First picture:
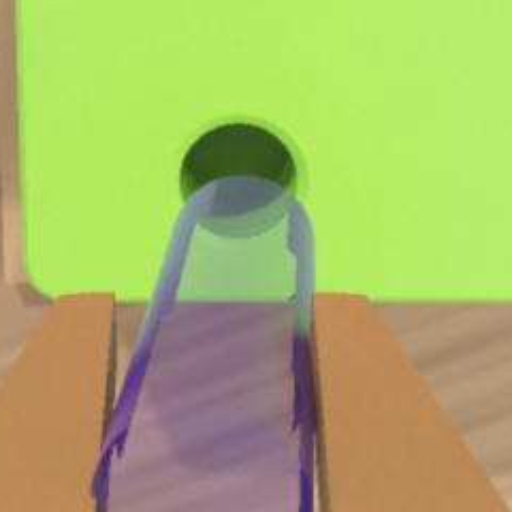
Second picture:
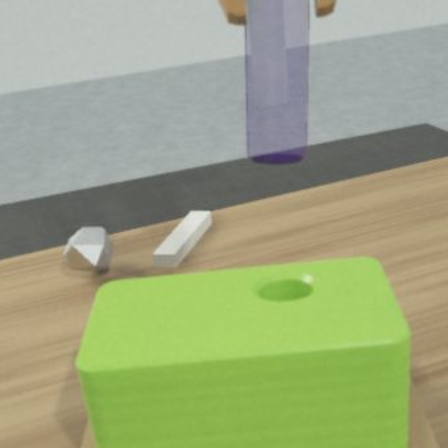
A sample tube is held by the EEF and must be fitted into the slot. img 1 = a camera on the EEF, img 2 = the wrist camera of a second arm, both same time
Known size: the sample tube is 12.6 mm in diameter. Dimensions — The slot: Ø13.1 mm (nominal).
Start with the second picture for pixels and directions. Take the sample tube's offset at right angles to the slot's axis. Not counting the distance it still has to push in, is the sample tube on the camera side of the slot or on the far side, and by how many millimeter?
On the camera side, 1.8 mm.
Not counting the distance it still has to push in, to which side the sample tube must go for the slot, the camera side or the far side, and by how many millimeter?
To the far side, 1.8 mm.
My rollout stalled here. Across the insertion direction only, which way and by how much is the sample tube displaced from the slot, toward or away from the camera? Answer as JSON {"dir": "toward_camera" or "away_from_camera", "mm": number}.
{"dir": "toward_camera", "mm": 1.8}
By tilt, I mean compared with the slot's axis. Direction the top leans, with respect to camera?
Away from the camera.
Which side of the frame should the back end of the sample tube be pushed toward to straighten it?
Left
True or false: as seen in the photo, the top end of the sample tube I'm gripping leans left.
False
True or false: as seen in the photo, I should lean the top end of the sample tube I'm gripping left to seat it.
True
